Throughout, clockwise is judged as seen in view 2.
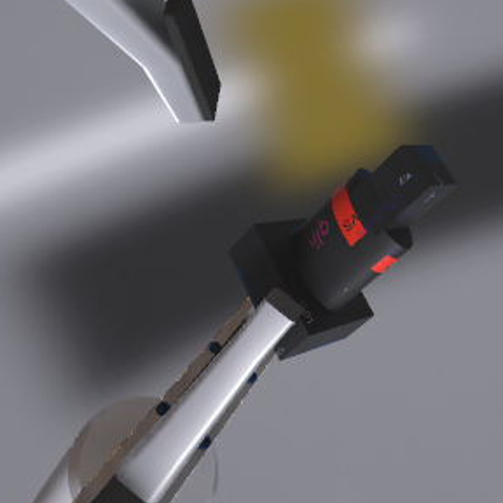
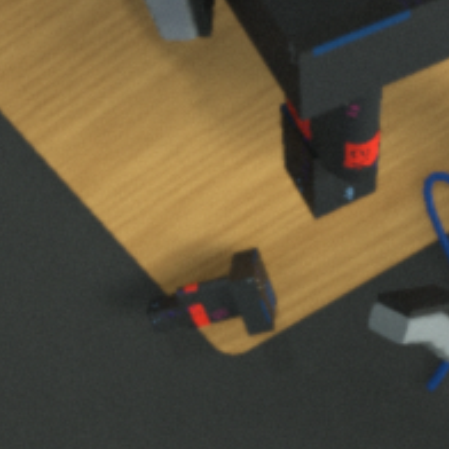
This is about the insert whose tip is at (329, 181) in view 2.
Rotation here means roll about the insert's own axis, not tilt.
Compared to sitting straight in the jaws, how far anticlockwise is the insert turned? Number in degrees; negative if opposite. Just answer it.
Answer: 28
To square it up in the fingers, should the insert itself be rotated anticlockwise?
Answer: No
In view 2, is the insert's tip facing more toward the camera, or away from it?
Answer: Away
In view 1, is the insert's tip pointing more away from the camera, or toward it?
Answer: Toward
